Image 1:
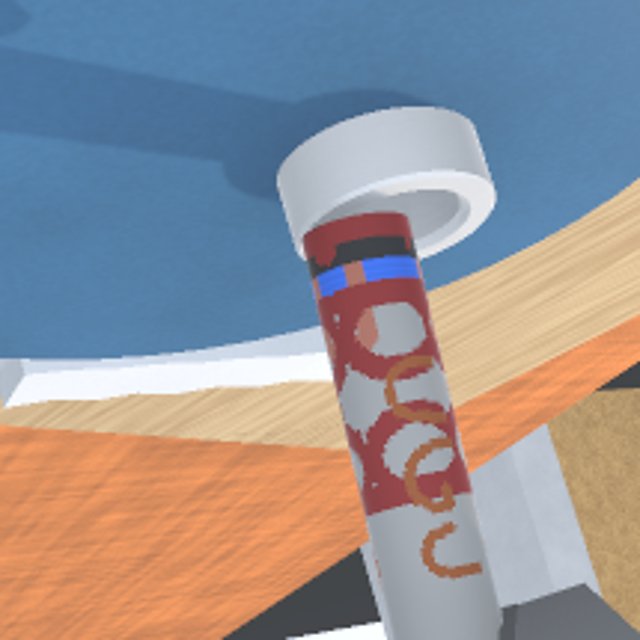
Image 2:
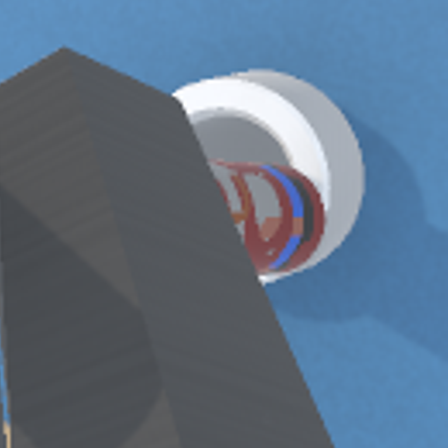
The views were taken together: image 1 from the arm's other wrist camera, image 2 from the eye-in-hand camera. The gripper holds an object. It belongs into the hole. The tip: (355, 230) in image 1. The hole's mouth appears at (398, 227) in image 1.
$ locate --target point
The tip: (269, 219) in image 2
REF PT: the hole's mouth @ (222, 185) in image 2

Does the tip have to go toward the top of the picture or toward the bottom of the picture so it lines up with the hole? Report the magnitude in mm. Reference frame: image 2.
4.0 mm up
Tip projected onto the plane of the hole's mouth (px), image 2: (275, 217)
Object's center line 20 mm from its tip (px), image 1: (407, 455)
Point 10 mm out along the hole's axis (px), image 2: (161, 202)
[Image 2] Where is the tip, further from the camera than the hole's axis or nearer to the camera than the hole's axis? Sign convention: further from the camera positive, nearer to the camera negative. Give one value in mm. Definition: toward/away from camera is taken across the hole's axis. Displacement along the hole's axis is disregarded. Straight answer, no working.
-3.6
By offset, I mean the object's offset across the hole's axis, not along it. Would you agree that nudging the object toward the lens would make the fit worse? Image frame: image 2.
Yes
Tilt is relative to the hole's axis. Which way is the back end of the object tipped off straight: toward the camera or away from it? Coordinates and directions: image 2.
The back end is tipped toward the camera.
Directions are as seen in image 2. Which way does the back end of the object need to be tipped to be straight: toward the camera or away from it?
The back end needs to be tipped away from the camera.
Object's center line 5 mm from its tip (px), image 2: (241, 219)
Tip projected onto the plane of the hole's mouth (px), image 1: (352, 220)
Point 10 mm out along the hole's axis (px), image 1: (429, 329)
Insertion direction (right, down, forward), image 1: [-0.30, -0.93, 0.21]
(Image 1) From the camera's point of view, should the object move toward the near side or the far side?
Toward the far side.
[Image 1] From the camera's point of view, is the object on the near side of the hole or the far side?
The near side.
